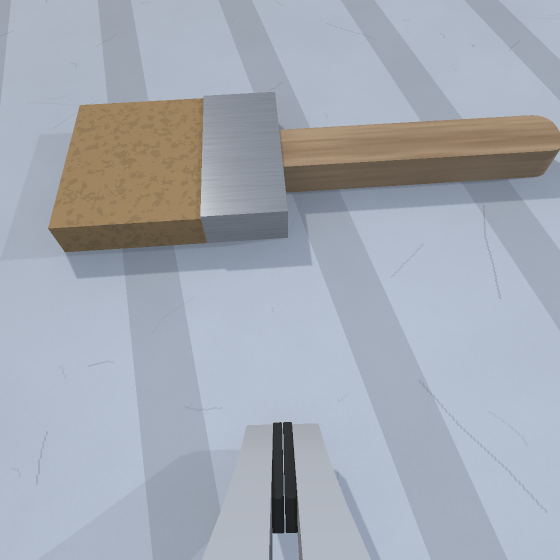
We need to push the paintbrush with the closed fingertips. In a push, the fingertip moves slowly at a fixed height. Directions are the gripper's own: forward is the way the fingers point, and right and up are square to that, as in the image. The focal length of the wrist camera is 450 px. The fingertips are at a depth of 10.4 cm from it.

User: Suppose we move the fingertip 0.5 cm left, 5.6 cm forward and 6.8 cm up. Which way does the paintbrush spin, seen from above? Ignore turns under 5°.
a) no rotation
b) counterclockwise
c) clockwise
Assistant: a

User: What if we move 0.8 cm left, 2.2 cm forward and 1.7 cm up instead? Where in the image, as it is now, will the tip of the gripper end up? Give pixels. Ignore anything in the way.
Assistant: [250, 341]

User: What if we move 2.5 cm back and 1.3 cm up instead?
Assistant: [282, 431]
